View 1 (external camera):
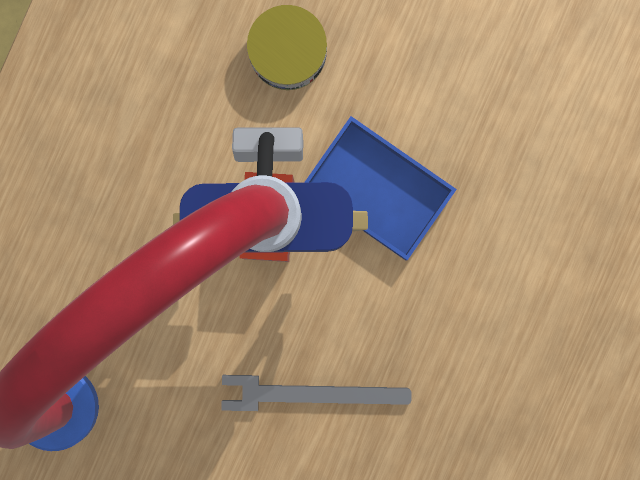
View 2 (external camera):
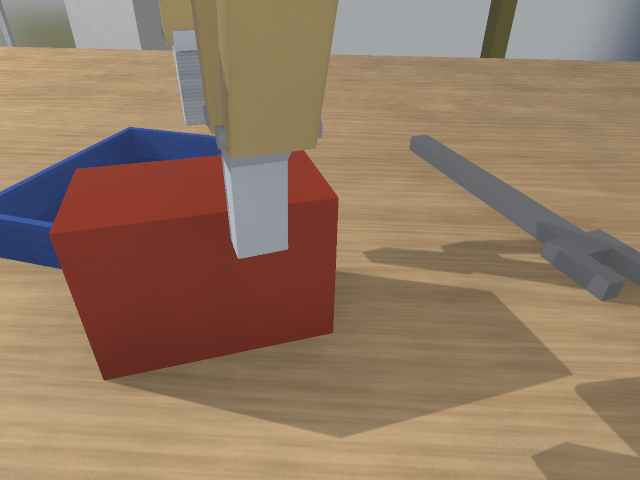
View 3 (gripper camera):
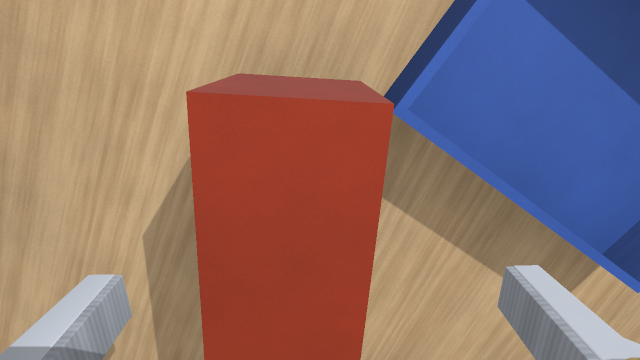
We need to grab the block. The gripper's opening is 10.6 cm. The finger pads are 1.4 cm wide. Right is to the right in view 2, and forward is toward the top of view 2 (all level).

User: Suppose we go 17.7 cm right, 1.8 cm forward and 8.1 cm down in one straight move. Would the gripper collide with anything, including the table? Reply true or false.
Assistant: true
